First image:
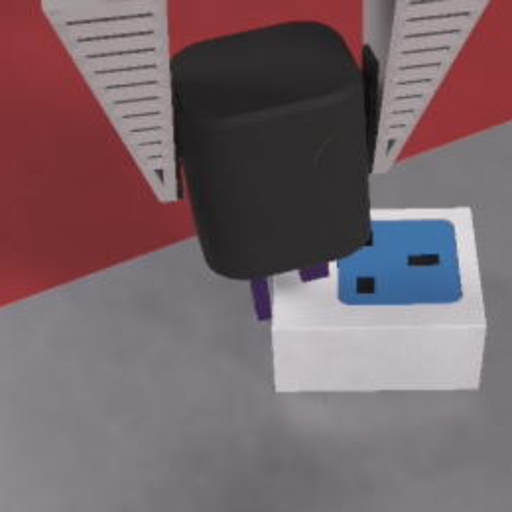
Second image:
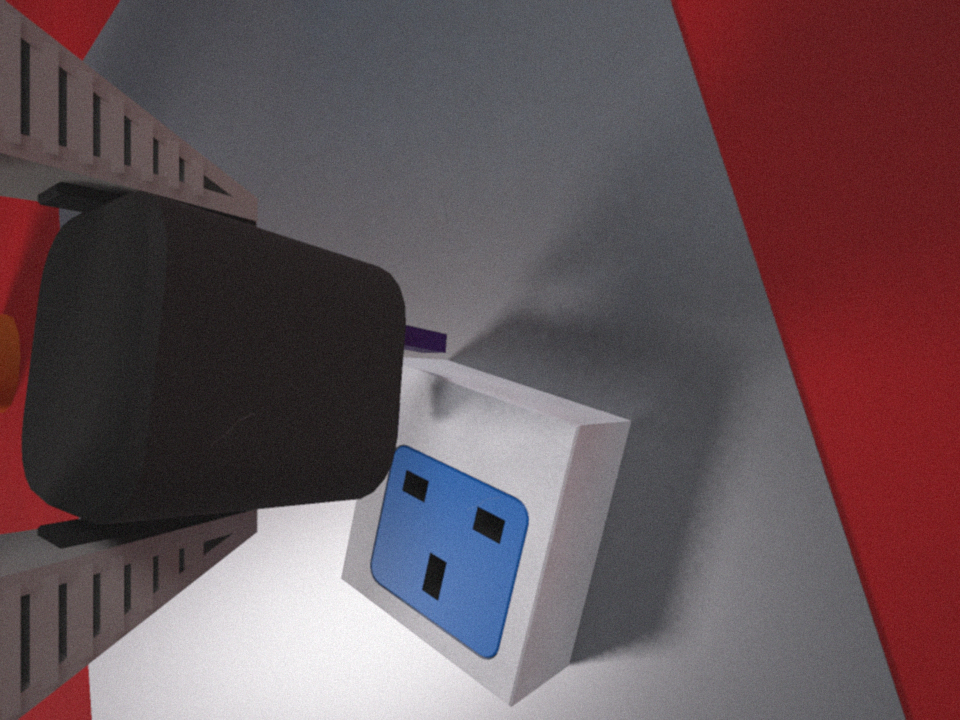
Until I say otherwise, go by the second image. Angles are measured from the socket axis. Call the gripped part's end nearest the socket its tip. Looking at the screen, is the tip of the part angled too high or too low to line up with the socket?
Too low
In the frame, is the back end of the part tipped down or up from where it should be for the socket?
up
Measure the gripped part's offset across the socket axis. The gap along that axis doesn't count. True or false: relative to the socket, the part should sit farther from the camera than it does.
False
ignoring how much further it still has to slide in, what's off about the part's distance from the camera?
it's too far
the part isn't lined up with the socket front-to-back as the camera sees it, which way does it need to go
forward, toward the camera
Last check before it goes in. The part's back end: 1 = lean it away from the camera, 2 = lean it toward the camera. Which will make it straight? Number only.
1
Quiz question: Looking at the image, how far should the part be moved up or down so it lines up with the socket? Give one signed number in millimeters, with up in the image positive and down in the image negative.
-36 mm
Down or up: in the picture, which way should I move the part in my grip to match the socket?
down
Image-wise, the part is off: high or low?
High
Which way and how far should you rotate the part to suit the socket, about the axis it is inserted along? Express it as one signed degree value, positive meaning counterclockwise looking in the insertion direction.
-14°
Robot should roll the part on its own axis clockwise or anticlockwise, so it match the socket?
clockwise
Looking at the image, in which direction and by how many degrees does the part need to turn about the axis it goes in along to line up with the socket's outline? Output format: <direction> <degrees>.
clockwise 14
